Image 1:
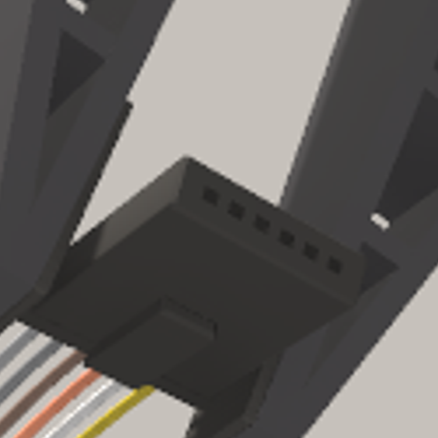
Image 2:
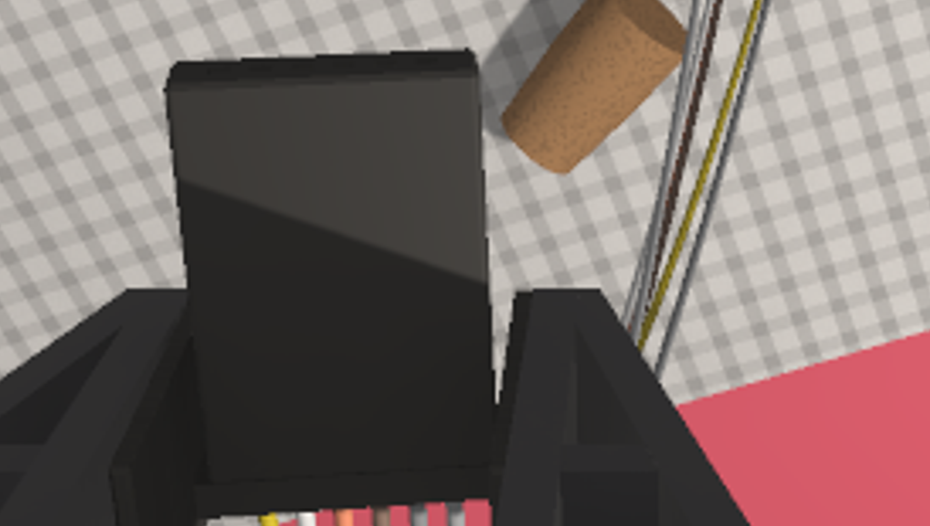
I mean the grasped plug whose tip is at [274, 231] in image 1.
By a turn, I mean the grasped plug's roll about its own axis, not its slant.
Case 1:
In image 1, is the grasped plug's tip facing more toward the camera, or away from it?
Toward
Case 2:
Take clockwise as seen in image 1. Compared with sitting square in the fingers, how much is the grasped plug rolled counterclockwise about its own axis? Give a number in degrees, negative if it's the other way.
7
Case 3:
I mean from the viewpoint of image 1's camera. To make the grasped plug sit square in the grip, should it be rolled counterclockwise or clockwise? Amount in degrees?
Clockwise, 7°
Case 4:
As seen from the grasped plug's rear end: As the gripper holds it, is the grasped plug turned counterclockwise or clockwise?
Clockwise
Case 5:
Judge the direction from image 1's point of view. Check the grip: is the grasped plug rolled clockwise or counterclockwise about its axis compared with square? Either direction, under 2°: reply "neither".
Counterclockwise
